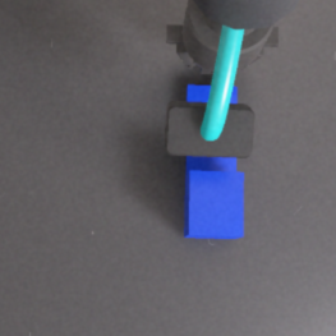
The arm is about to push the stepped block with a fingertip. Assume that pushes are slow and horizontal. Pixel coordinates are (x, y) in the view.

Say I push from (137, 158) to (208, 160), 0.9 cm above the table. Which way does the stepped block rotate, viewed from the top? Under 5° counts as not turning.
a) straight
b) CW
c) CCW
b
